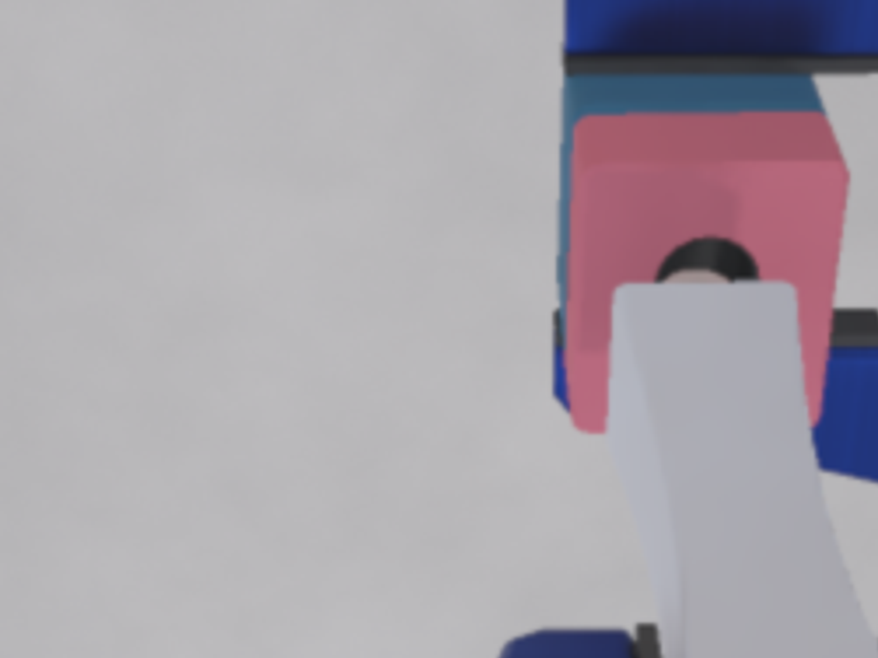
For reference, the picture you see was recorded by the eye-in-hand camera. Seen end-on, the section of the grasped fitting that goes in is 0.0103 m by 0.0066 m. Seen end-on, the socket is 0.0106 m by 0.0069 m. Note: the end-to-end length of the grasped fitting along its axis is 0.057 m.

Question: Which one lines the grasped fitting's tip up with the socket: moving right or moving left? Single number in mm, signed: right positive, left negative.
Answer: 1.4

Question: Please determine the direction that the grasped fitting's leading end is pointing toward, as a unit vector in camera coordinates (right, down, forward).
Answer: [0.03, -0.57, 0.82]

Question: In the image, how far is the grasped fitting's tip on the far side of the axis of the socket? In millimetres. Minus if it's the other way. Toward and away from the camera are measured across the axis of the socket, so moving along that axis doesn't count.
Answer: -1.0

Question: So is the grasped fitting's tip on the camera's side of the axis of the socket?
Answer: yes

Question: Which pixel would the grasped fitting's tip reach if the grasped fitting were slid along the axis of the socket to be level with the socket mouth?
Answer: x=684, y=299

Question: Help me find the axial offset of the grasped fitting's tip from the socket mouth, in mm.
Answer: 2.8

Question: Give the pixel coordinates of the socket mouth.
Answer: x=705, y=306

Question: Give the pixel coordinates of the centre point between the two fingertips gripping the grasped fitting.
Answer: x=765, y=653

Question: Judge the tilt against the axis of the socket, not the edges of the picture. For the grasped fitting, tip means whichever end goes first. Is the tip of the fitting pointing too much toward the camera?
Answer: No

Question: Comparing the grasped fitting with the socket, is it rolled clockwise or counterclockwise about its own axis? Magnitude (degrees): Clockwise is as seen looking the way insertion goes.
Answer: 0°

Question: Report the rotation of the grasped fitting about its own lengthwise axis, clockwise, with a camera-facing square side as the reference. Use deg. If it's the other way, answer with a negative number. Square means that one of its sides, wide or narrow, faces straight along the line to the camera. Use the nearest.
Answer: 14

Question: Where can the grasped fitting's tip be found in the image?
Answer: x=688, y=319

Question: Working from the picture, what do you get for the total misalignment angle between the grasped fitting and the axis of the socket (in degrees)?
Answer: 2
